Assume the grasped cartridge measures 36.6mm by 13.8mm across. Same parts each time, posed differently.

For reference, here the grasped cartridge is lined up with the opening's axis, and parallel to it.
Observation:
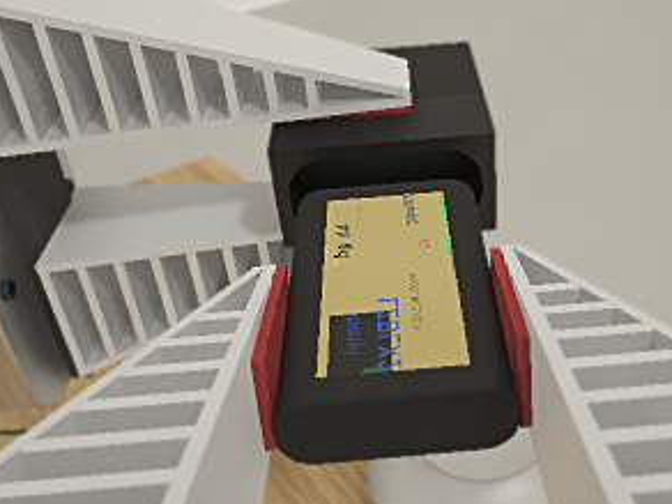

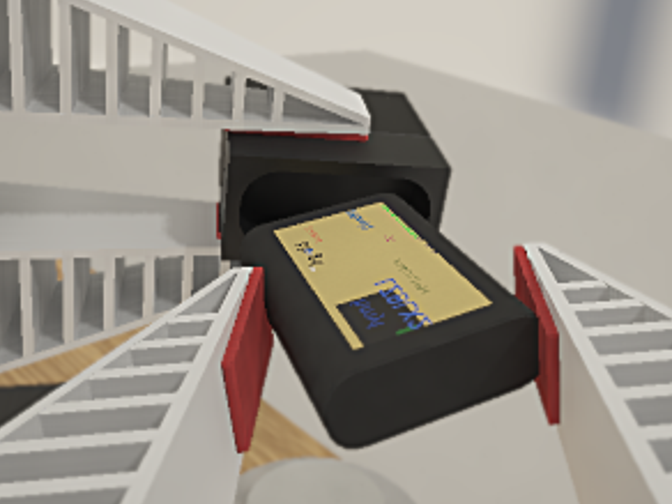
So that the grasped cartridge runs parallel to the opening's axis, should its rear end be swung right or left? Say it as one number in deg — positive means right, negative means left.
-12
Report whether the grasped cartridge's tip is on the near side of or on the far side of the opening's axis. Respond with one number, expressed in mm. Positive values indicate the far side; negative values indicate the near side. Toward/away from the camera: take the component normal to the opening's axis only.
1
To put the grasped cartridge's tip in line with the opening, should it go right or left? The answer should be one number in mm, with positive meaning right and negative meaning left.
4
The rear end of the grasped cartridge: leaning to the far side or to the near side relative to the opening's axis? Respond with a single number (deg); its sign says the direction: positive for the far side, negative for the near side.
-4
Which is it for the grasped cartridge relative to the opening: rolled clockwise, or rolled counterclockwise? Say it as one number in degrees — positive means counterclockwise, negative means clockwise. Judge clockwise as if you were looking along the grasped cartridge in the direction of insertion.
14
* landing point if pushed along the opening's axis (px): (322, 220)

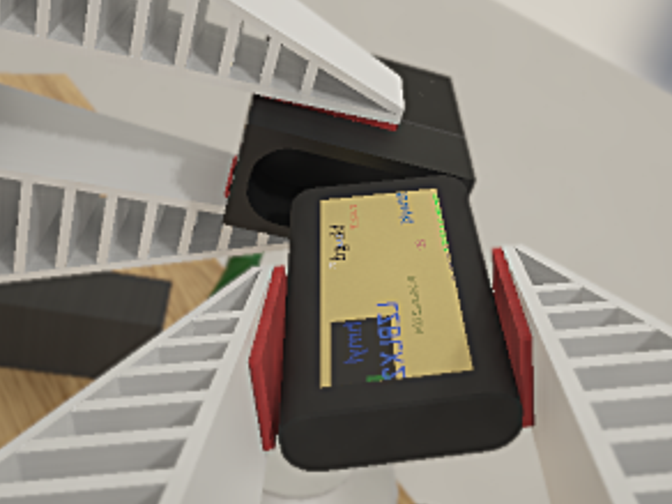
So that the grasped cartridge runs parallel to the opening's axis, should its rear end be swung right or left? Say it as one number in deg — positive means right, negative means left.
-2
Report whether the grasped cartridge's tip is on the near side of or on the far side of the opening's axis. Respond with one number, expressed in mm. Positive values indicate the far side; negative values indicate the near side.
1
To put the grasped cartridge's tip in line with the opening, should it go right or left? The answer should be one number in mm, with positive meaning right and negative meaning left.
-6
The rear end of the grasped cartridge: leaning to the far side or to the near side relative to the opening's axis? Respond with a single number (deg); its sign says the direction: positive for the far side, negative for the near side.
2
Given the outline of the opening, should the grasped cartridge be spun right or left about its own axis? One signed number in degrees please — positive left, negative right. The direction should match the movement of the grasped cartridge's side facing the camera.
-22
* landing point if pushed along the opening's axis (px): (379, 203)

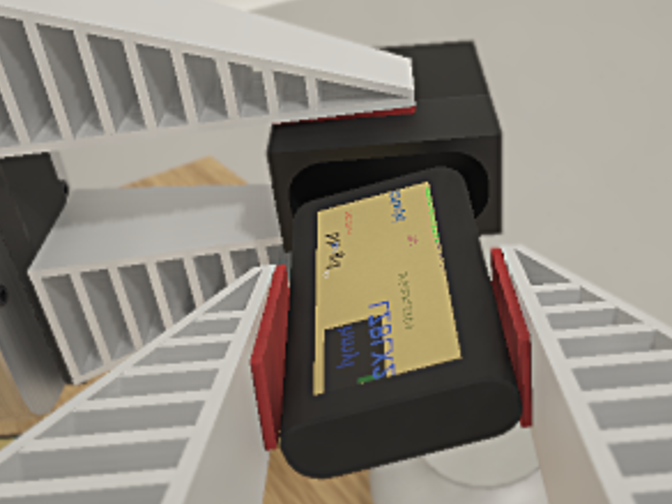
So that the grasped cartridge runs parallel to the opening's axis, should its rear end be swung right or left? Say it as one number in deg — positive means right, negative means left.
-2
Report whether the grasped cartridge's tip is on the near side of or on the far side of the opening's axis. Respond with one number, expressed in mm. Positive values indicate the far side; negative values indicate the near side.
2
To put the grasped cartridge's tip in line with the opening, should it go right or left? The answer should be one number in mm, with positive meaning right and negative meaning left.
2
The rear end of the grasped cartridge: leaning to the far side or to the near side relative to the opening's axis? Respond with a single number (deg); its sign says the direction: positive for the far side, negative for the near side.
1
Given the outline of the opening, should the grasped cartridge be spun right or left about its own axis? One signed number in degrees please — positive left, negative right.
-12
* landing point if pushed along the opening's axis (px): (381, 203)

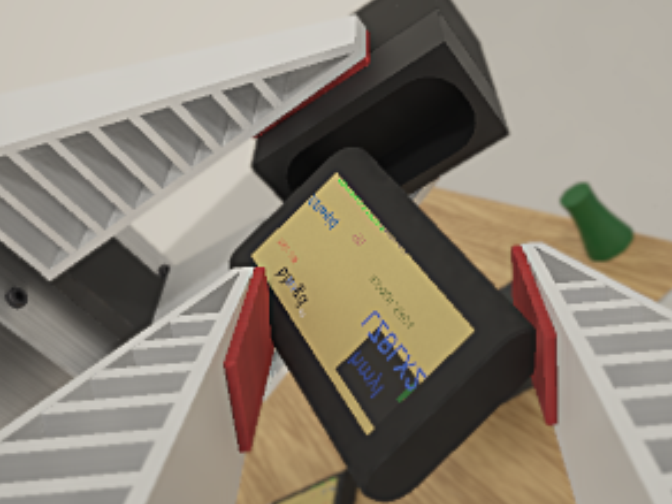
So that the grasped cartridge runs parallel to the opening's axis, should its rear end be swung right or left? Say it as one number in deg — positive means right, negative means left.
-28
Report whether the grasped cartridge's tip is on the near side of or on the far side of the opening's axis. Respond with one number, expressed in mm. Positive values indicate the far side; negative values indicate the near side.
12
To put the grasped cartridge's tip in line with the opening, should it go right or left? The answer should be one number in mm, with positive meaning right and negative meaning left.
15
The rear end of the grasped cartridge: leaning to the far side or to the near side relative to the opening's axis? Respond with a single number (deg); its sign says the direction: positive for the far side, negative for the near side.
2
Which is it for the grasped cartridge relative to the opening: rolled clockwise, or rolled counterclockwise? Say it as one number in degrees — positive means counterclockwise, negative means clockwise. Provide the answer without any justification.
1
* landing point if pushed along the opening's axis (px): (305, 196)

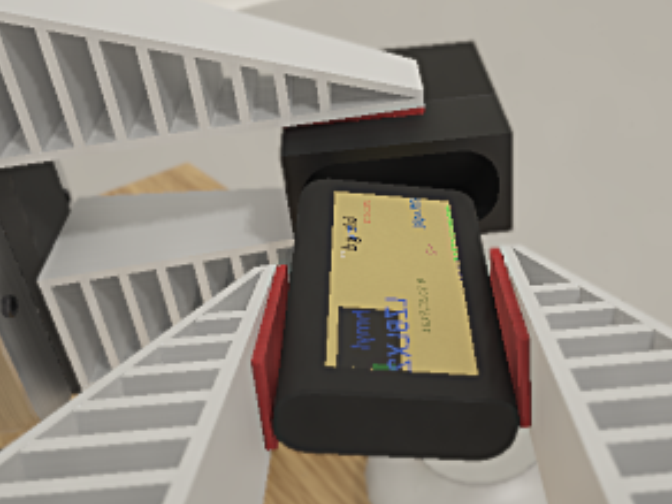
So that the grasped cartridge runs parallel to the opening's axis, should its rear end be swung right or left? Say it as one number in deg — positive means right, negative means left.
2
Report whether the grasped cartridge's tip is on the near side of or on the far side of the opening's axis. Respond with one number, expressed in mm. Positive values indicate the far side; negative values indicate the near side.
1
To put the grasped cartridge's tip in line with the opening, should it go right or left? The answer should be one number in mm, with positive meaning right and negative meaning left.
3
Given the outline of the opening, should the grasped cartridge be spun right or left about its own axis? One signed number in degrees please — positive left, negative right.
12
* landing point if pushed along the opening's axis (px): (386, 202)

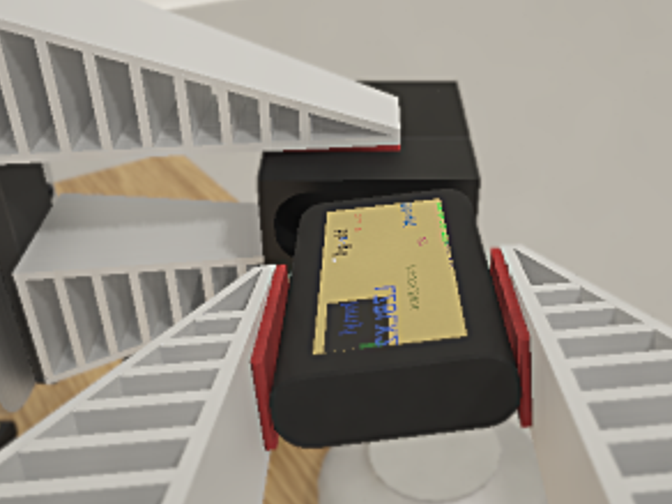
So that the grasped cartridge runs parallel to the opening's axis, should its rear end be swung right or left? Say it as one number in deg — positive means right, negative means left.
0
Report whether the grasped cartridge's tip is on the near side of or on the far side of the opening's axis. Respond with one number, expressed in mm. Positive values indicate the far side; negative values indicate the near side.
-5
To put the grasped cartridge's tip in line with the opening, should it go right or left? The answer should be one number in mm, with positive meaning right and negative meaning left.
-4
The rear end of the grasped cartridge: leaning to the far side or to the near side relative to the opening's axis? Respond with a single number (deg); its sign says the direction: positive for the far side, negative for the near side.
-8
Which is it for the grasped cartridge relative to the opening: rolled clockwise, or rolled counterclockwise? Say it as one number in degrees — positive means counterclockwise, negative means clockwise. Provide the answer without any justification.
7
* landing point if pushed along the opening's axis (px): (386, 207)

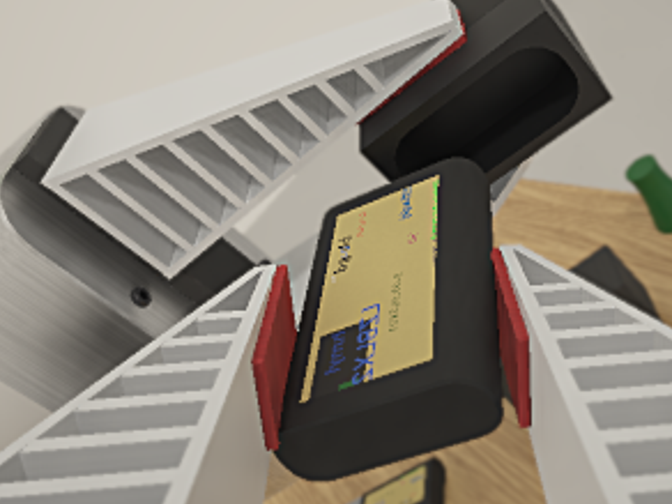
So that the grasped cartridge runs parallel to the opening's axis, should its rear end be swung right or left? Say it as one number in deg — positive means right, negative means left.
6
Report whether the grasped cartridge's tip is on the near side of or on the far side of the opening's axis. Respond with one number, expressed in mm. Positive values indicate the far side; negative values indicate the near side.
11
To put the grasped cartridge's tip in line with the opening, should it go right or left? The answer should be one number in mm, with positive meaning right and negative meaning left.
19
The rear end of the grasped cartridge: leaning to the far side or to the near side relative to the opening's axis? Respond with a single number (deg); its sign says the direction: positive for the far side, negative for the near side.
2
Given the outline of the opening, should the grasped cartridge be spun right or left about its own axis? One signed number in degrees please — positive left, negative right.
11
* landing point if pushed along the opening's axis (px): (403, 185)
